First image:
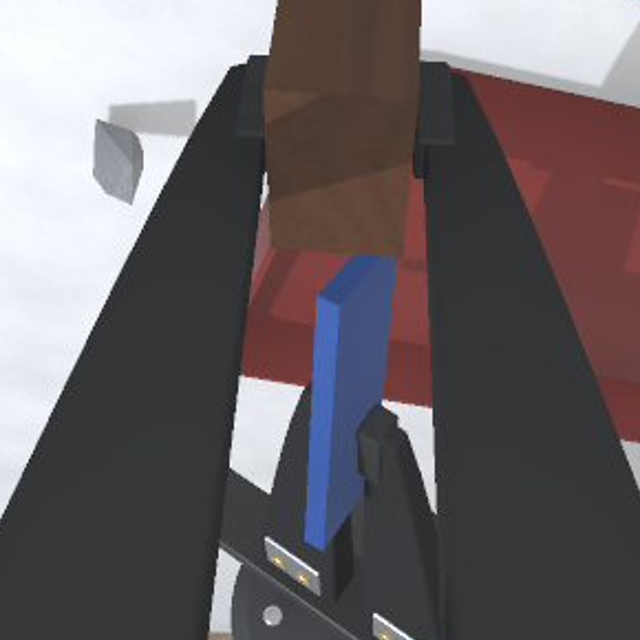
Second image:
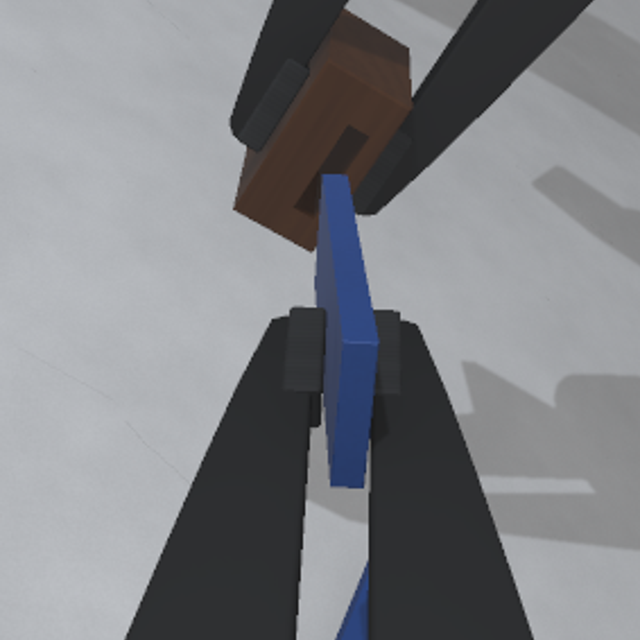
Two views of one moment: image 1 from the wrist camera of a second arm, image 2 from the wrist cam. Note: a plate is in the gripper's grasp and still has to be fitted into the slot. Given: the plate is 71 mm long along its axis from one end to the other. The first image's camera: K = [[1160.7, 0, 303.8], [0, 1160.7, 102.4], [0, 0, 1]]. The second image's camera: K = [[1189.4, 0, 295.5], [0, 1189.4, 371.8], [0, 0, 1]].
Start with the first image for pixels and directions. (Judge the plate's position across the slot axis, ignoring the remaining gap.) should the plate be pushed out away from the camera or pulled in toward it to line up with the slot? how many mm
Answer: pushed out away from the camera, 2 mm
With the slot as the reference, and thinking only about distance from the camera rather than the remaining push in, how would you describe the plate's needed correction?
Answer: Further from the camera
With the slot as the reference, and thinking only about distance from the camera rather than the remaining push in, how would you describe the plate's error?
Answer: Closer to the camera than the target
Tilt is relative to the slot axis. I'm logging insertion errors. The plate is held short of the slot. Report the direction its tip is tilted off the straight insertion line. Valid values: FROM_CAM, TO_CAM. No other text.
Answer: FROM_CAM
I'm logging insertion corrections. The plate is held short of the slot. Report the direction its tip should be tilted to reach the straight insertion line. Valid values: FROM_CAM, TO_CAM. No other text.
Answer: TO_CAM
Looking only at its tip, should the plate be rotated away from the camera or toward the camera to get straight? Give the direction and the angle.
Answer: Toward the camera, 10°
